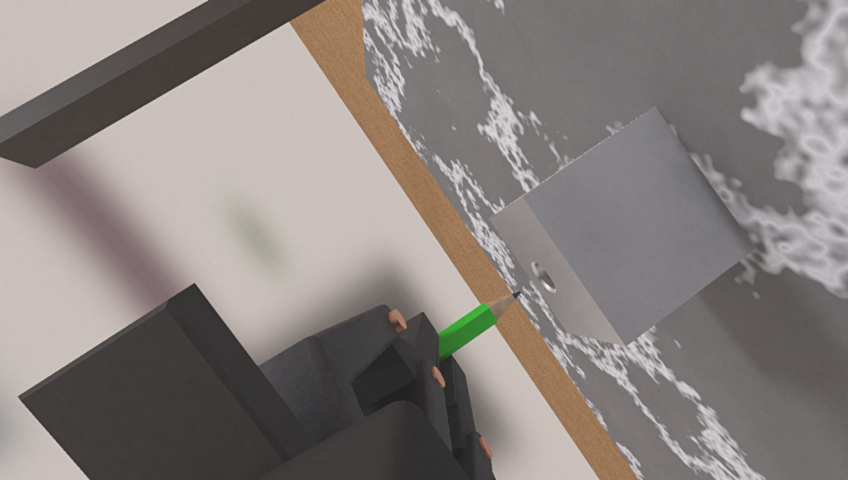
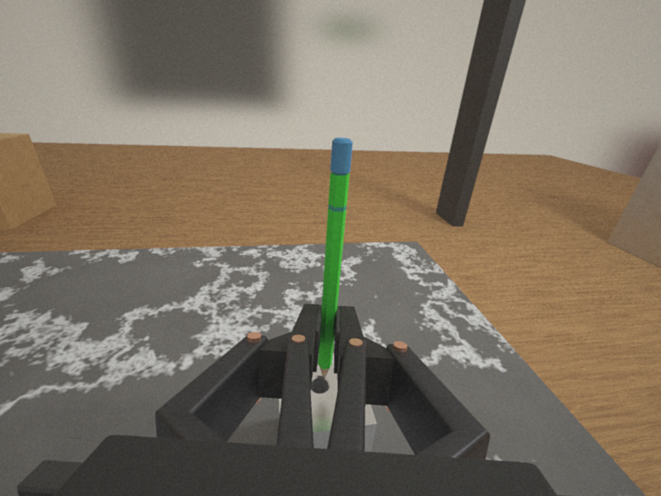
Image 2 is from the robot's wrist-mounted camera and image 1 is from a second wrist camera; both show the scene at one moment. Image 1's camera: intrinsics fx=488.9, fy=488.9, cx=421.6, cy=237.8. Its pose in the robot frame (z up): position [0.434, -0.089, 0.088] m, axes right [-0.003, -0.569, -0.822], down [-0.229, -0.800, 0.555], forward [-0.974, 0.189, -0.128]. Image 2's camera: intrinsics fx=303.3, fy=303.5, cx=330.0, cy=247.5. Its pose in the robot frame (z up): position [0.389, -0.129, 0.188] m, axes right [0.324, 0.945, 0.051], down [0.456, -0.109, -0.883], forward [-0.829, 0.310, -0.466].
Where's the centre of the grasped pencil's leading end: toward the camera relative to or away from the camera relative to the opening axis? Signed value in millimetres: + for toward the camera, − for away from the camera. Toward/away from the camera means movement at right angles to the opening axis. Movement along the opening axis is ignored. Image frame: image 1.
4.6
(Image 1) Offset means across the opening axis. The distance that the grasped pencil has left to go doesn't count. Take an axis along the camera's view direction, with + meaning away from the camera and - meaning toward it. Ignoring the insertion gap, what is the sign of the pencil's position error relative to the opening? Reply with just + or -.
-
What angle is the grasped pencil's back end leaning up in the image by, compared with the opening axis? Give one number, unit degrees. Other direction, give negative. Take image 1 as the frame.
1
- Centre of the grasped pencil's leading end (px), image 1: (520, 291)
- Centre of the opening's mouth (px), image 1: (543, 277)
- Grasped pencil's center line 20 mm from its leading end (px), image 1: (464, 330)
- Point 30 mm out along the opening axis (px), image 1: (464, 333)
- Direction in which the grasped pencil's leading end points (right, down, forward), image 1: [0.83, -0.54, 0.12]
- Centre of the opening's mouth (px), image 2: (319, 384)
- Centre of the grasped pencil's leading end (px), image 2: (323, 379)
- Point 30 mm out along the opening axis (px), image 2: (321, 343)
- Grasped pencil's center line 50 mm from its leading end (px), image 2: (329, 301)
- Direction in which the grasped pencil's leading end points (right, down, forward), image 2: [-0.06, 0.89, 0.46]
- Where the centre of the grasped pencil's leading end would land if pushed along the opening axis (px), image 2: (323, 391)
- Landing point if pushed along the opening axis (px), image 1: (545, 273)
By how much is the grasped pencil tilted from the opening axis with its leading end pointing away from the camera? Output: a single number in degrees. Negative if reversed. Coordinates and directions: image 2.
0
